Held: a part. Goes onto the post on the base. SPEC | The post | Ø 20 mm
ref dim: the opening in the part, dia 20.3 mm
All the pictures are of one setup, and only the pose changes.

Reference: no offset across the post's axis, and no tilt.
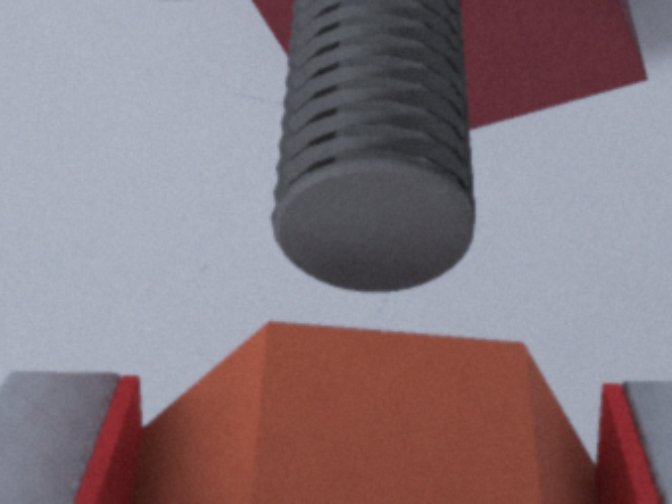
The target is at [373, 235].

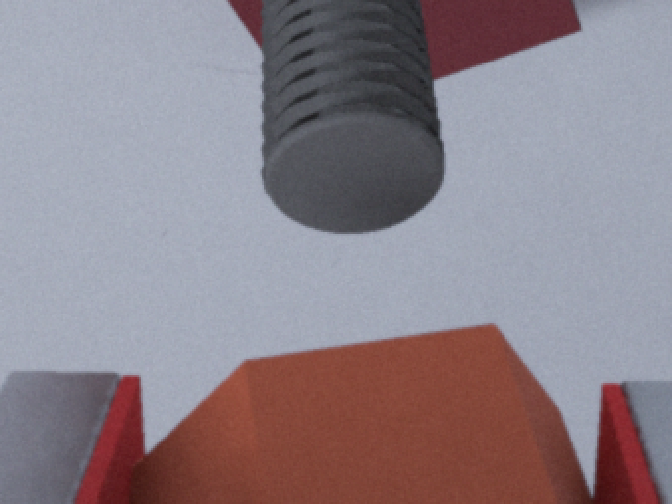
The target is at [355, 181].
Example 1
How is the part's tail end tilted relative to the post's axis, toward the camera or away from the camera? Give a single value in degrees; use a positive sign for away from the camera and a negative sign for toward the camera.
4
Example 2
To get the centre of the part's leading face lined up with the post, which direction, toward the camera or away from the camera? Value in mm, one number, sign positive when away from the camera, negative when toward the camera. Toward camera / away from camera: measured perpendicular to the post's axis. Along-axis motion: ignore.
5.9
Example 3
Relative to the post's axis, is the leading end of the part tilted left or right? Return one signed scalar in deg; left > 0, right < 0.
9
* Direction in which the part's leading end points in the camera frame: [-0.22, -0.70, 0.68]

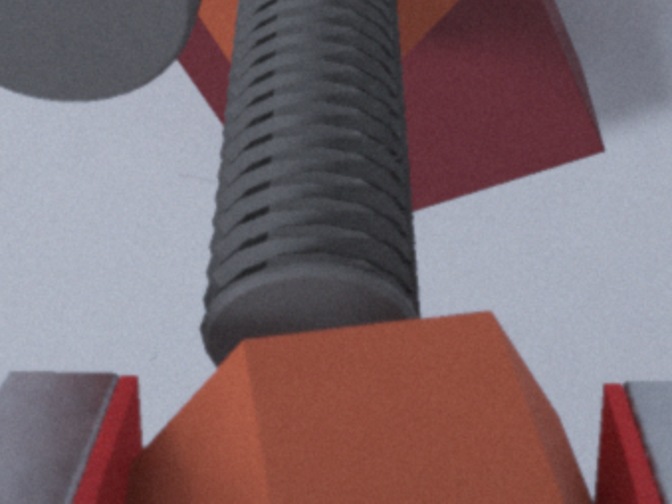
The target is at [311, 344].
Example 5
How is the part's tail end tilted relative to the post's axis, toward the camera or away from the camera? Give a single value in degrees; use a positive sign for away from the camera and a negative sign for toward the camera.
2
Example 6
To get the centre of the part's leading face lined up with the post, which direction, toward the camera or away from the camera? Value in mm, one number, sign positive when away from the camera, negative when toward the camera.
0.6
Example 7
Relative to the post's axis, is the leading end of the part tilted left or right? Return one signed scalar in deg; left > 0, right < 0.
12
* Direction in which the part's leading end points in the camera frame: [-0.22, -0.62, 0.75]

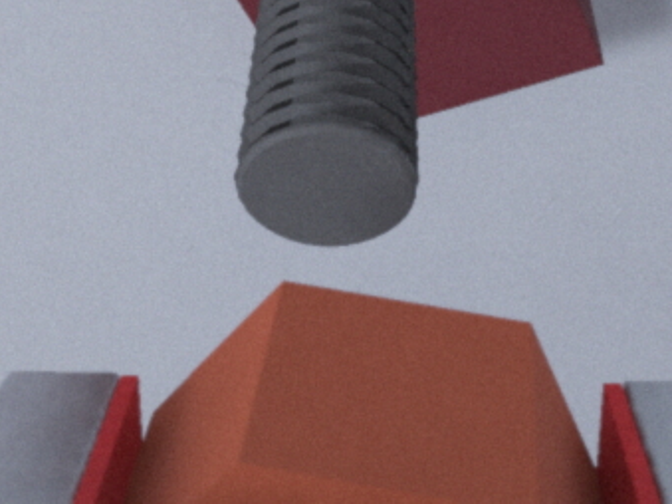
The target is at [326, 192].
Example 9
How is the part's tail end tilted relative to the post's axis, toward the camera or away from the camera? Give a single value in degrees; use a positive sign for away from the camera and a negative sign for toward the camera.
-12
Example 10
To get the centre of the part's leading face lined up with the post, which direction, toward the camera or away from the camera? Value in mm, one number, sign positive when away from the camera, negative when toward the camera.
6.2
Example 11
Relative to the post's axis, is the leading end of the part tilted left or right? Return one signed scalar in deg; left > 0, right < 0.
-5
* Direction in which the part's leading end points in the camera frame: [0.10, -0.46, 0.88]

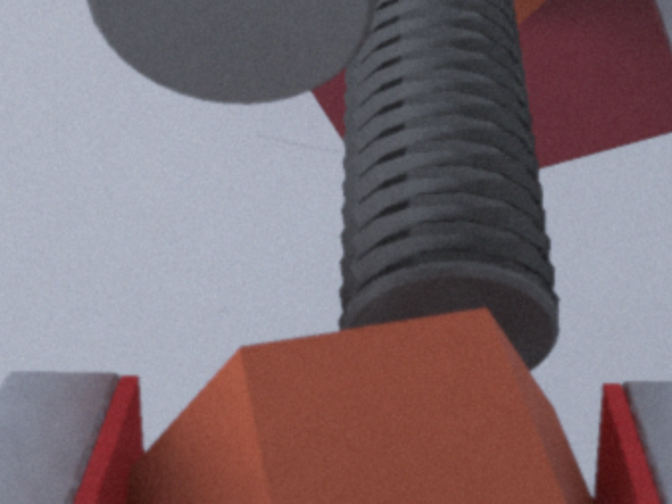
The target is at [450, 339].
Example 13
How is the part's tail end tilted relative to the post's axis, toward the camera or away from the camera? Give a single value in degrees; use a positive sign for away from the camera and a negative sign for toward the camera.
1
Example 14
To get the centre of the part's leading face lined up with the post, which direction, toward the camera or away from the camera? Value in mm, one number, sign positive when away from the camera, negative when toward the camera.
0.6
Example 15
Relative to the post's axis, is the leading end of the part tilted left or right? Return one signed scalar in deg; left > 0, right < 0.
15
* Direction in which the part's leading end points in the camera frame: [-0.25, -0.63, 0.73]

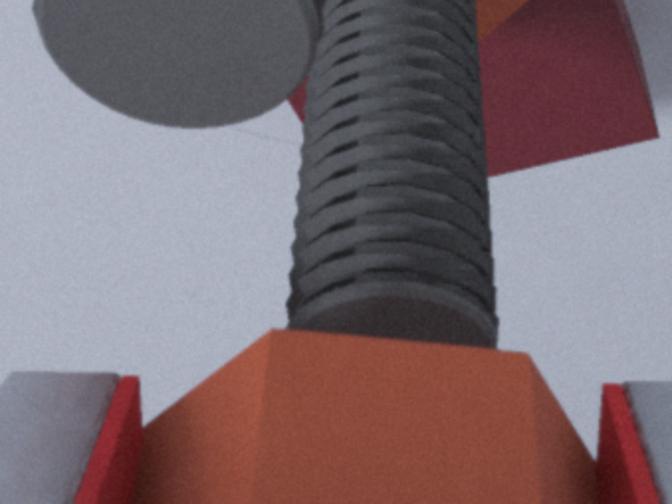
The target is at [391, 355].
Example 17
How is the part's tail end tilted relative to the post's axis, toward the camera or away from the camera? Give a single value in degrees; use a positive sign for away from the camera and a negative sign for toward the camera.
2
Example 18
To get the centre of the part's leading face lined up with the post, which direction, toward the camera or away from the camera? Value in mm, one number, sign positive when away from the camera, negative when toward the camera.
4.0
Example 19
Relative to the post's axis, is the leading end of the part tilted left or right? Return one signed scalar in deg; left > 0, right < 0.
-1
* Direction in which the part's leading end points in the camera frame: [0.04, -0.68, 0.73]

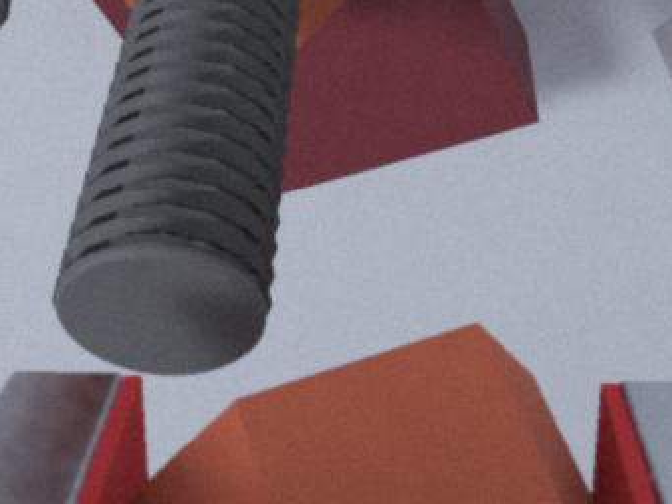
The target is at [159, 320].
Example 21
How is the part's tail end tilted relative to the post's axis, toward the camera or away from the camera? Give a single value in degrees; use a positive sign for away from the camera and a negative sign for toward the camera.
9
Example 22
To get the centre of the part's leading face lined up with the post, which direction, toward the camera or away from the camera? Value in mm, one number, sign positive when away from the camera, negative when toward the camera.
3.8
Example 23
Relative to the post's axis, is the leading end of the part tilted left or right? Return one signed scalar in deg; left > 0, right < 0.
24
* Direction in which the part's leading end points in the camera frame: [-0.36, -0.74, 0.56]

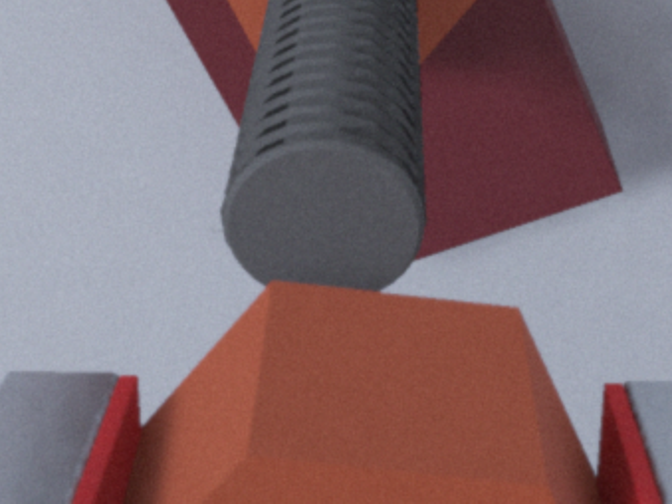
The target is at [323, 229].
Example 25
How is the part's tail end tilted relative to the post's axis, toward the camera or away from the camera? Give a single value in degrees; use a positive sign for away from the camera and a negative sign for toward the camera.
-2
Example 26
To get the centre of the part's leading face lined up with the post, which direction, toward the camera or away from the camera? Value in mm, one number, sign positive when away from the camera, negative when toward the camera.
-5.7
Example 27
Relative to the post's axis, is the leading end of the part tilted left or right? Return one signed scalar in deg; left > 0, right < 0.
0
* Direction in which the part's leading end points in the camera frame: [0.02, -0.43, 0.90]
